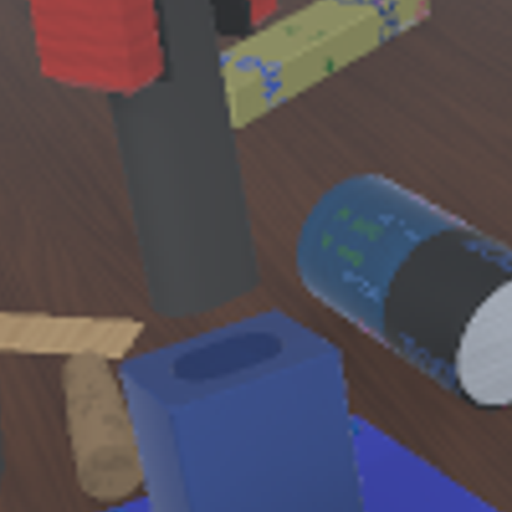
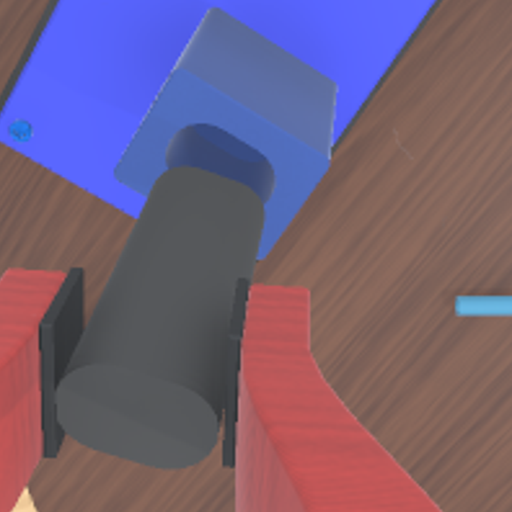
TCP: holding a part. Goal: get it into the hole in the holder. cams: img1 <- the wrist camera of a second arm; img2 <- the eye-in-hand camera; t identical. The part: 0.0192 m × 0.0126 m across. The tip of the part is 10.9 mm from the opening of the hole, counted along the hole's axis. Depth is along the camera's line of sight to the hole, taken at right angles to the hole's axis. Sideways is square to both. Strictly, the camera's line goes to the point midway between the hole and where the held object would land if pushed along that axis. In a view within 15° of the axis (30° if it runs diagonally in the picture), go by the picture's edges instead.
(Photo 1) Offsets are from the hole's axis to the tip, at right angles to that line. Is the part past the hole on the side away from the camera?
Yes
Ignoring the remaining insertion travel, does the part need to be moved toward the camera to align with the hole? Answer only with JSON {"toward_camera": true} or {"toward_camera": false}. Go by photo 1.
{"toward_camera": true}
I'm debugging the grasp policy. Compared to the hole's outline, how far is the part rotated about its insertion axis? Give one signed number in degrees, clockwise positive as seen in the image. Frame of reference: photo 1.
-13.0°
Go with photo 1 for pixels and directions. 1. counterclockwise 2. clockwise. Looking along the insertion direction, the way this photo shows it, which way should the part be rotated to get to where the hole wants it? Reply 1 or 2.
2
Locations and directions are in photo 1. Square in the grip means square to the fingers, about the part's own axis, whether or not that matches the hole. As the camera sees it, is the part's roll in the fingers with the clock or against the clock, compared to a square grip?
with the clock
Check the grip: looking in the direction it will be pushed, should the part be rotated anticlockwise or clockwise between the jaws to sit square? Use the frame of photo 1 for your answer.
It should be rotated anticlockwise between the jaws.
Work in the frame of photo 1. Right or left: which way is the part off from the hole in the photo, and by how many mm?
Left, 1.3 mm
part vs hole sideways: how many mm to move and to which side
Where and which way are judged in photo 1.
1.3 mm, right
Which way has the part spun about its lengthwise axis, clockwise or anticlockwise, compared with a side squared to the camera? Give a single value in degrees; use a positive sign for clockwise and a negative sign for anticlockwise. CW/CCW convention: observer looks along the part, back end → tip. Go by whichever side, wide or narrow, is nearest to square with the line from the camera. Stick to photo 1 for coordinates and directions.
-33.3
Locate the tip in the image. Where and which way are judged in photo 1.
(206, 293)
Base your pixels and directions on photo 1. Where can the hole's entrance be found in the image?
(227, 356)
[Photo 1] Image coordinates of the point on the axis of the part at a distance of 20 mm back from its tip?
(184, 177)
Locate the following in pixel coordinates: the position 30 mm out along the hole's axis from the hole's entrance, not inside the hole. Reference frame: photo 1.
(194, 185)
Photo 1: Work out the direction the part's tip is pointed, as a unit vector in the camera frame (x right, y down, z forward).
[0.16, 0.90, 0.41]
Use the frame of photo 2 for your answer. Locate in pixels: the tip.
(207, 208)
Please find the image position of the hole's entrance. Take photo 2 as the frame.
(220, 169)
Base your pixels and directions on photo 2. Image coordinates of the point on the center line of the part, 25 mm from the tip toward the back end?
(182, 282)
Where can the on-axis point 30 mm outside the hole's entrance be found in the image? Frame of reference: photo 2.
(193, 250)
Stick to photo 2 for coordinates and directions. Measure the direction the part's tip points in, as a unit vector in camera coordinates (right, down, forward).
[0.03, -0.47, 0.88]
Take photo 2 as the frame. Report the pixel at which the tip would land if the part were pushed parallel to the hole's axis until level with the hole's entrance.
(217, 181)
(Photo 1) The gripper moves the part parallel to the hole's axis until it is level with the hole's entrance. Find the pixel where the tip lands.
(218, 353)
